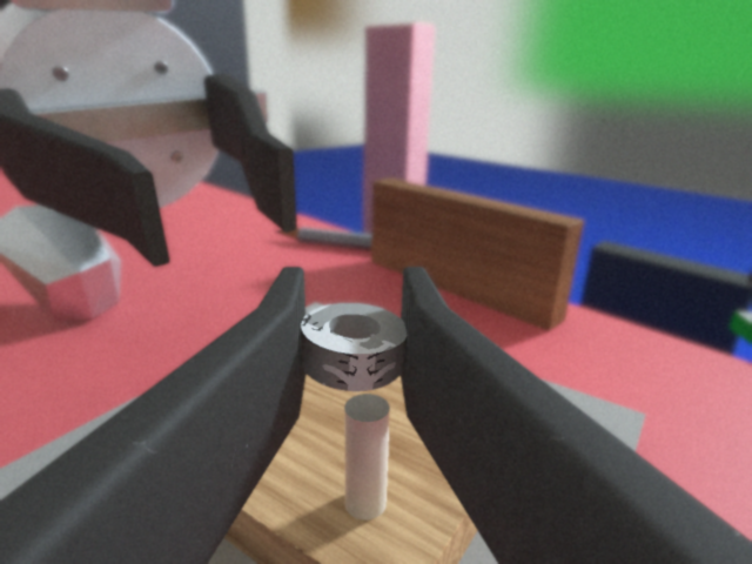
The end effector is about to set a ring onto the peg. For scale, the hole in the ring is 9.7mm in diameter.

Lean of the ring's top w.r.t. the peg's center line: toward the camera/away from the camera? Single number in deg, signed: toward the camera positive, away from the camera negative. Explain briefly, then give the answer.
If it were straight, the ring would be seen about 58° from end-on
It's seen about 58° from end-on
Its top leans 58 - 58 = 0°
Answer: 0
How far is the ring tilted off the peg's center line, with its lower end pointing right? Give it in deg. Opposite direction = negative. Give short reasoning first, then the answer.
Lower end at (352, 361)
10 mm back along its center line: (355, 315)
If it were straight, that would be at (352, 315)
The difference has a component of 3.4 px right
At about 5.46 px/mm, that's 3.4 / 5.46 = 0.6 mm
Its top leans asin(0.6 / 10) = 3° that way, so its lower end points left
Answer: -3
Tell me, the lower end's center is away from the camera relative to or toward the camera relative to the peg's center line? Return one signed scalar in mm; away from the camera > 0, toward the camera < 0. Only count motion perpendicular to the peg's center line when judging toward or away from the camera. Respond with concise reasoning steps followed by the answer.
Lower end at (352, 361), peg at (367, 407)
Gap along the axis ≈ 9.5 mm
Pushed straight on, it lands at (352, 402)
Its miss has a component of 4.5 px away from the camera
Scale that way ≈ 3.15 px/mm
Offset = 4.5 / 3.15 = 1.4 mm
Answer: 1.4
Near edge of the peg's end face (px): (367, 422)
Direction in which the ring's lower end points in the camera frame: [-0.08, 0.92, 0.39]
